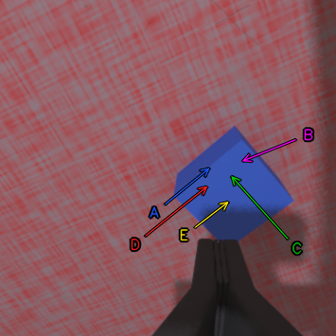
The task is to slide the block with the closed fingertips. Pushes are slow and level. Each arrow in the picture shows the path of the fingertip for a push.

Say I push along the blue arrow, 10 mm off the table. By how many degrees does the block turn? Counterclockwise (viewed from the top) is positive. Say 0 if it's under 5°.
-40
